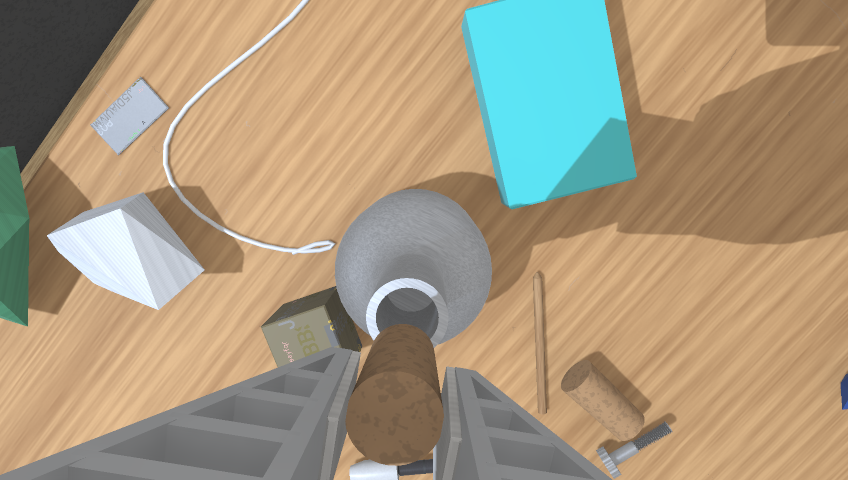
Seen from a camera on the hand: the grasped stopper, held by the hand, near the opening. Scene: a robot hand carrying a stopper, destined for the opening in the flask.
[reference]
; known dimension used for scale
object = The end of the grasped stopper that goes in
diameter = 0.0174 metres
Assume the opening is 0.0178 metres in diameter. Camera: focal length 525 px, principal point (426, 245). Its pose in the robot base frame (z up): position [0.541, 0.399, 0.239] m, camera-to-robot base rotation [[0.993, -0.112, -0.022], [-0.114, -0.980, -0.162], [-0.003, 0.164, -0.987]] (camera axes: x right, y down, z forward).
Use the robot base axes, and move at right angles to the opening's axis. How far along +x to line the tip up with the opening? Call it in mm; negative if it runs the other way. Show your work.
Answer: Move right ≈ -0.1 mm, along [0.97, -0.25, 0.00]
Move farther from the camera ≈ -5.0 mm, along [-0.25, -0.97, 0.00]
x: -0.1 × 0.97 + -5.0 × -0.25 = 1.2 mm
Answer: 1.2

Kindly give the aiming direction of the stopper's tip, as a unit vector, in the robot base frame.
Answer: [-0.01, -0.04, -1.00]

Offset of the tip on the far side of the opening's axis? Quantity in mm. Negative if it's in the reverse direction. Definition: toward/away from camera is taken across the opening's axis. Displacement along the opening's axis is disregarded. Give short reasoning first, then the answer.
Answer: Tip at (402, 355), opening at (407, 318)
Gap along the axis ≈ 15.3 mm
Pushed straight in, it lands at (405, 335)
Its miss has a component of 17.0 px farther from the camera
Scale that way ≈ 3.4 px/mm
Offset = 17.0 / 3.4 = 5.0 mm
Answer: 5.0

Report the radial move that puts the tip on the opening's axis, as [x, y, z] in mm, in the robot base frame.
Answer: [1.2, 4.9, 0.0]

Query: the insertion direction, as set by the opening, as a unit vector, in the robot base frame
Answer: [0.00, 0.00, -1.00]

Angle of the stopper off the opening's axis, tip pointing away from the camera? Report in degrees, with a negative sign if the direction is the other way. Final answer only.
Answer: 3

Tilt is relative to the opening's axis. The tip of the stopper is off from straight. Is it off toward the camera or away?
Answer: away

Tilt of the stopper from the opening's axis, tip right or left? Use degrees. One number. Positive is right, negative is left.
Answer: 0

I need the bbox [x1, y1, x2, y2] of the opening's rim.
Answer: [375, 287, 438, 348]

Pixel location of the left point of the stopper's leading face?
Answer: (370, 351)

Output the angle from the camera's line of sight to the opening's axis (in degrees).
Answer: 17

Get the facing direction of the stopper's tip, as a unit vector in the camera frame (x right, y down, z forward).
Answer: [-0.01, -0.12, 0.99]

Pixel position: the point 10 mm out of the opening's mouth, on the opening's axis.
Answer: (405, 329)

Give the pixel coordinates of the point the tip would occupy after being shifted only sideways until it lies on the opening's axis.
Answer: (404, 336)

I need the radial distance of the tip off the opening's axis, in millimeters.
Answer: 5.0
